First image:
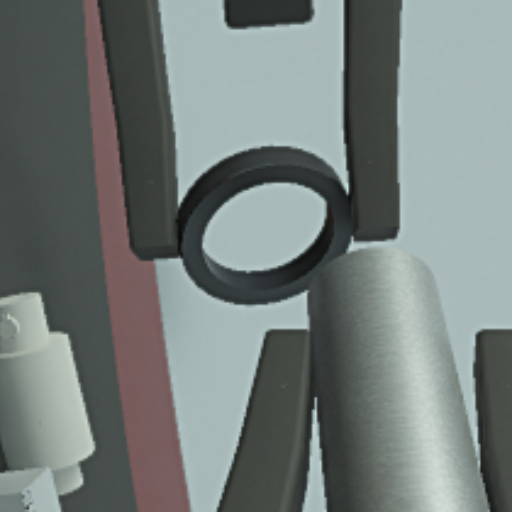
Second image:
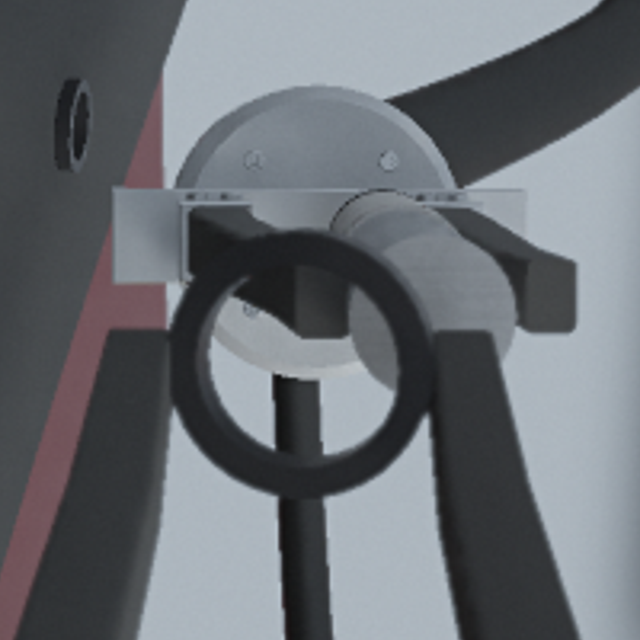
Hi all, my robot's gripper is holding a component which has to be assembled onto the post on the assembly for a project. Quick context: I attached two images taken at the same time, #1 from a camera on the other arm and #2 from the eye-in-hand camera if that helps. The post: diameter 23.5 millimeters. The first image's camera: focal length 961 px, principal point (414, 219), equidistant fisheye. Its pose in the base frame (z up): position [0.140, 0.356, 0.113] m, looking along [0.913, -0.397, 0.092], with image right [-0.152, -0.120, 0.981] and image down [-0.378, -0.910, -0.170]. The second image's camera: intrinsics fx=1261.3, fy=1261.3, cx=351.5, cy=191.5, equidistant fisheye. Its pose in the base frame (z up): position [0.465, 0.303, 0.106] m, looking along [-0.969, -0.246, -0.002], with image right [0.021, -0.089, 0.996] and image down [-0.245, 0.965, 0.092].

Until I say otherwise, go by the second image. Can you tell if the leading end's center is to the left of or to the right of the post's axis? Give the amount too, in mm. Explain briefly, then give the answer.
Leading end at (305, 359), post at (433, 318)
Gap along the axis ≈ 14.5 mm
Pushed straight on, it lands at (305, 341)
Its miss has a component of 127.4 px left
Scale that way ≈ 7.2 px/mm
Offset = 127.4 / 7.2 = 17.7 mm
Answer: Left, 17.7 mm
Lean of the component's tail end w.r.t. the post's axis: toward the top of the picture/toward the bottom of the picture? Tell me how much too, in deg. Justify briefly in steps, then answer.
Leading end at (305, 359)
10 mm back along its center line: (287, 373)
If it were straight, that would be at (305, 373)
The difference has a component of 0.3 px toward the bottom of the picture
At about 8.19 px/mm, that's 0.3 / 8.19 = 0.0 mm
Its tail end leans asin(0.0 / 10) = 0° that way
Answer: 0°
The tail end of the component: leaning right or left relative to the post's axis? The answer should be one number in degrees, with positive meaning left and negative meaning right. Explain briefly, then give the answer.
Leading end at (305, 359)
10 mm back along its center line: (287, 373)
If it were straight, that would be at (305, 373)
The difference has a component of 17.6 px left
At about 8.36 px/mm, that's 17.6 / 8.36 = 2.1 mm
Its tail end leans asin(2.1 / 10) = 12° that way, so its leading end points right
Answer: 12
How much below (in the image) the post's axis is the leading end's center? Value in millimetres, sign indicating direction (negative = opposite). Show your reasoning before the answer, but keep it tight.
Leading end at (305, 359), post at (433, 318)
Gap along the axis ≈ 14.5 mm
Pushed straight on, it lands at (305, 341)
Its miss has a component of 22.4 px toward the bottom of the picture
Scale that way ≈ 7.11 px/mm
Offset = 22.4 / 7.11 = 3.2 mm
Answer: 3.2
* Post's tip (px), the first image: (372, 297)
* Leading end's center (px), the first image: (269, 238)
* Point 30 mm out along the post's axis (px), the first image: (356, 194)
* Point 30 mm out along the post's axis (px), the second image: (458, 354)
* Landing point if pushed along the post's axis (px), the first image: (271, 292)
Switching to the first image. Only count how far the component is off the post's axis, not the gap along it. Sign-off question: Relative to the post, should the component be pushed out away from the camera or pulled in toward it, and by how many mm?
Out away from the camera, 3.7 mm
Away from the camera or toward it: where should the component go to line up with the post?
Away from it
